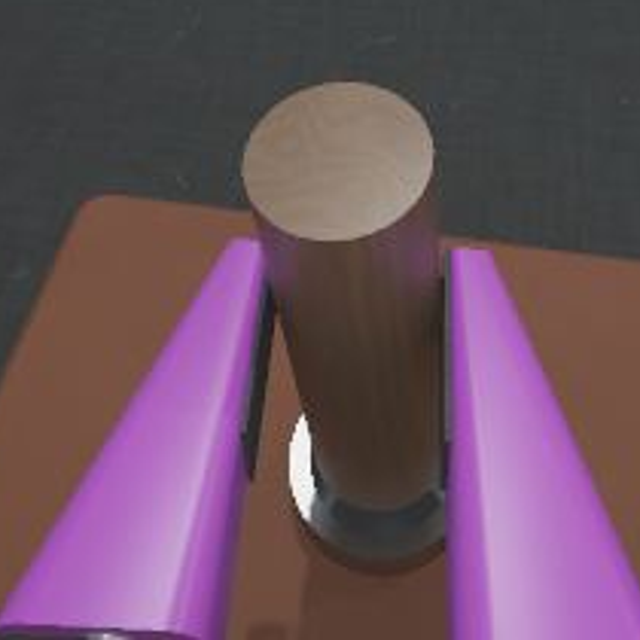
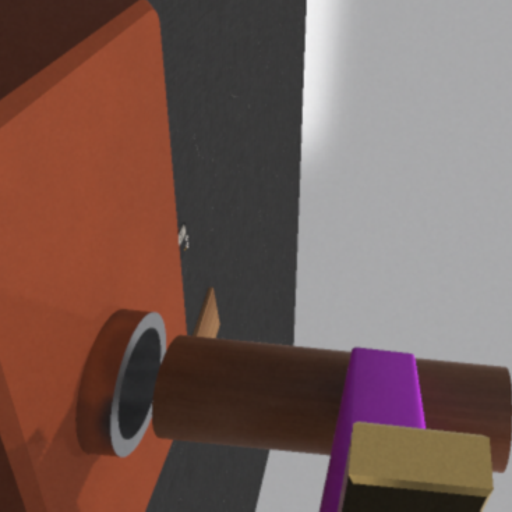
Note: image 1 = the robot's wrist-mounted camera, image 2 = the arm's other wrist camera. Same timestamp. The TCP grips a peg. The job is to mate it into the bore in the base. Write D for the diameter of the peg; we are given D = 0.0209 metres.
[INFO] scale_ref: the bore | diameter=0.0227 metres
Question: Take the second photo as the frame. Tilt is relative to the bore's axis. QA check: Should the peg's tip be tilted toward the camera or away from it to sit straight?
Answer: The tip should be tilted 3° toward the camera.
